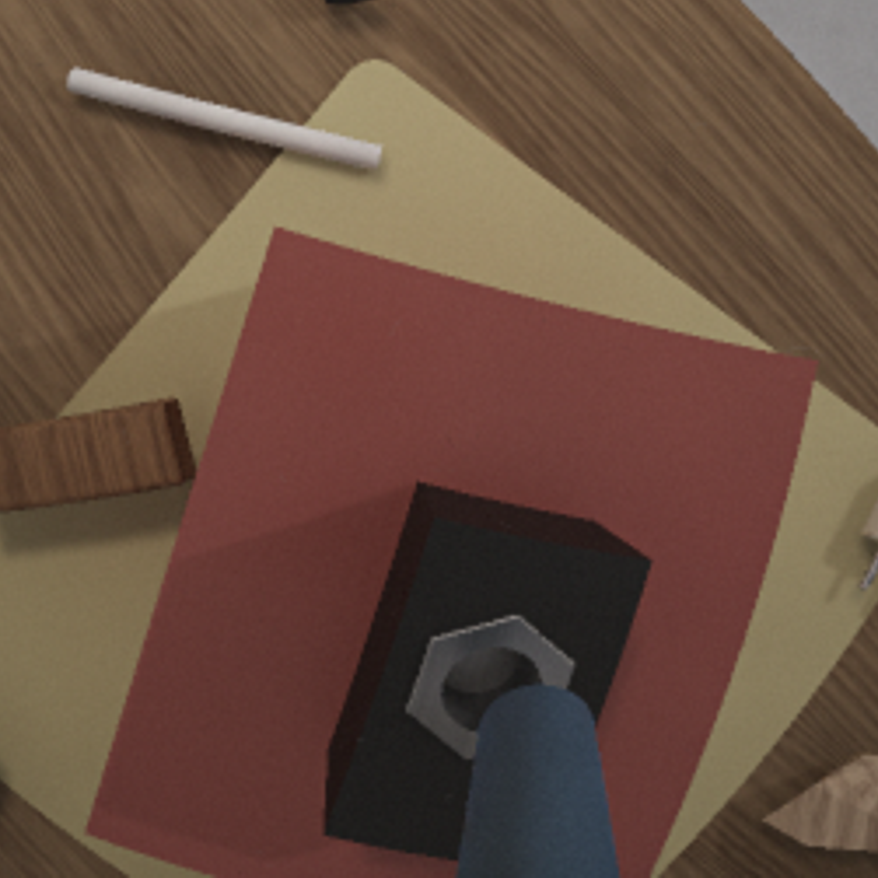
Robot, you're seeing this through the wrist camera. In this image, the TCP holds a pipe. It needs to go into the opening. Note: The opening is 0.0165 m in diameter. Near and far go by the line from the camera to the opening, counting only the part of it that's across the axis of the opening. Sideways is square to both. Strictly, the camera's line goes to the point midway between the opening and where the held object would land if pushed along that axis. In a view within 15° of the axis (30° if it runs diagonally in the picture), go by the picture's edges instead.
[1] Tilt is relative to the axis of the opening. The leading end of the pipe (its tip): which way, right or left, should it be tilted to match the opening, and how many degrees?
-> Left, 9.6°
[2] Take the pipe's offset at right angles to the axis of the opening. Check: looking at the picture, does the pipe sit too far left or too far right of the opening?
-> Too far right
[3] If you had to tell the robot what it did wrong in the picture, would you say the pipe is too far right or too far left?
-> I'd say it's too far right.
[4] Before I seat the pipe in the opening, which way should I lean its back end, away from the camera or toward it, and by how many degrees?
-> Away from the camera, by 4.3 degrees.
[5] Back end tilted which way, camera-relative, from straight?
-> Toward the camera.
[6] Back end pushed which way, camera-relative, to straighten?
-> Away from the camera.
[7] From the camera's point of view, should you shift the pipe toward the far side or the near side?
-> The far side
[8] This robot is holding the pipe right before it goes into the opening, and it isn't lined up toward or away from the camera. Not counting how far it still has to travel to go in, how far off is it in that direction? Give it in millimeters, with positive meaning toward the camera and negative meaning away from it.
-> +3.5 mm
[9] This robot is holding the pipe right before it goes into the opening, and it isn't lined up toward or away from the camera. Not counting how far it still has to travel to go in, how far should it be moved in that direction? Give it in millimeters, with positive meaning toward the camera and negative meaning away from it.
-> -3.5 mm
